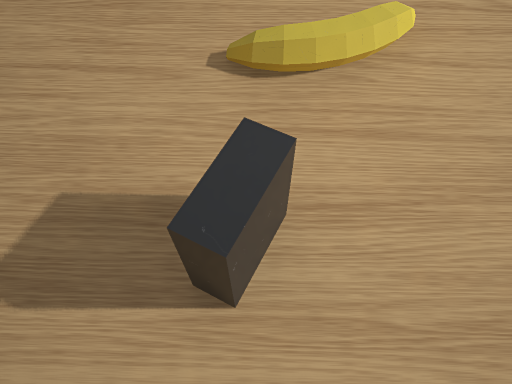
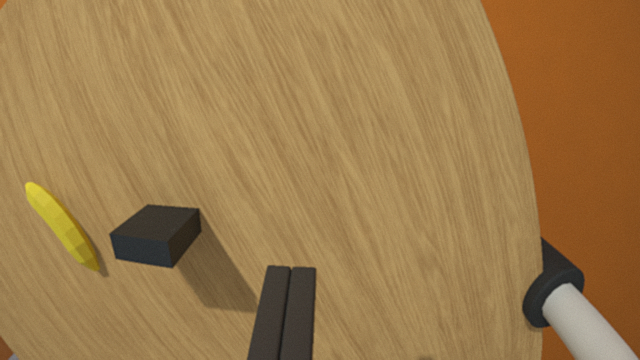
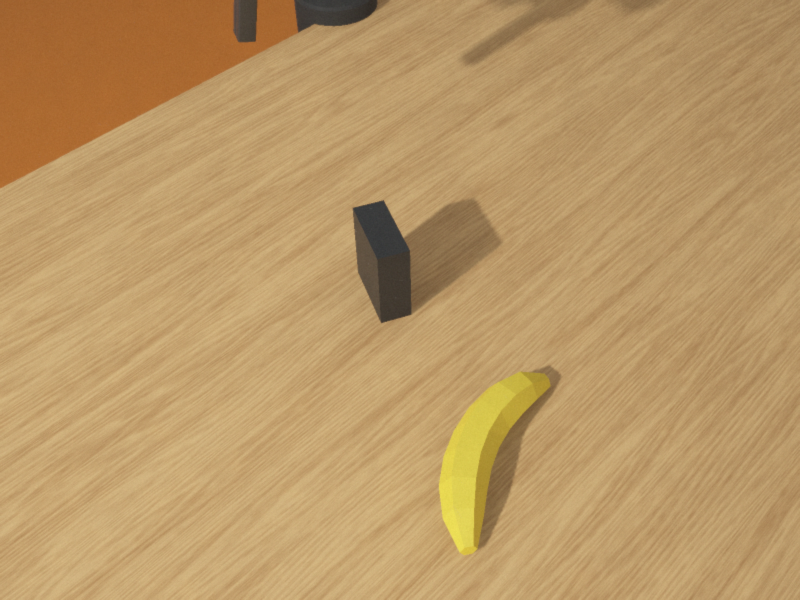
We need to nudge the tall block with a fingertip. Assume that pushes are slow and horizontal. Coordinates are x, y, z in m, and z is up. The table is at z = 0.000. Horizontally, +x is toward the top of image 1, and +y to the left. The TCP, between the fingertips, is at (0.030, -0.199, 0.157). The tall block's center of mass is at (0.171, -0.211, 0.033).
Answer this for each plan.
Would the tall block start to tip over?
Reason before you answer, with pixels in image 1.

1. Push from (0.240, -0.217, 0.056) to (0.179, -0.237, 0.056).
Center of mass: (239, 219)
Path: (253, 69) to (302, 174)
The push is 0.056 m up, and the edge of the base is 0.029 m past the center of mass.
Tipping takes table friction over about 0.5, and most tables have less.
Answer: No.
